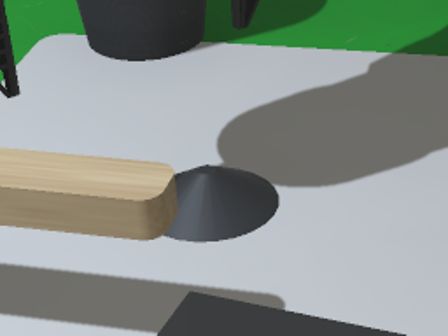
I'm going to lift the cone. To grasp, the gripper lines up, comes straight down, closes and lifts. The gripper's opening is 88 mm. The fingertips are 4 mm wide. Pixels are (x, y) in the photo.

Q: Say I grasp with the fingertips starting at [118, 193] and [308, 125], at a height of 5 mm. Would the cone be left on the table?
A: Yes.
